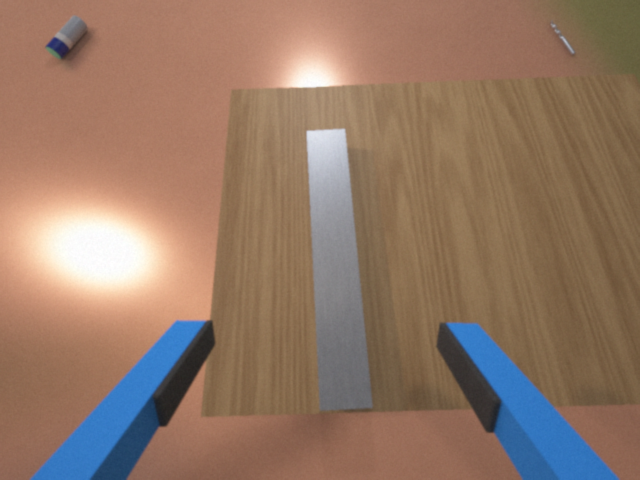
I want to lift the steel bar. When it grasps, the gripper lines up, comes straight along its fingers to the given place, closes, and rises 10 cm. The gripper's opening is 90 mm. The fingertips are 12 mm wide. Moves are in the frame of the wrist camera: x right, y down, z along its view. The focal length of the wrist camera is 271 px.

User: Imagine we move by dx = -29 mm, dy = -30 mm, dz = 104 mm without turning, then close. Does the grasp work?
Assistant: No.

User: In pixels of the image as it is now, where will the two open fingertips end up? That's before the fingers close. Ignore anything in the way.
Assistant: [228, 249] and [342, 249]

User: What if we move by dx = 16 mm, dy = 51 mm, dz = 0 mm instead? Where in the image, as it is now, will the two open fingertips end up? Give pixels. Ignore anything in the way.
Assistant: [253, 456] and [476, 461]

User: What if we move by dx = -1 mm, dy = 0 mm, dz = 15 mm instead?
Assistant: [225, 320] and [420, 322]

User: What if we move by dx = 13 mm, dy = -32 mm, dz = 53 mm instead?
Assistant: [270, 249] and [420, 250]

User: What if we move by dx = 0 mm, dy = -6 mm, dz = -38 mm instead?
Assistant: [159, 355] and [500, 360]
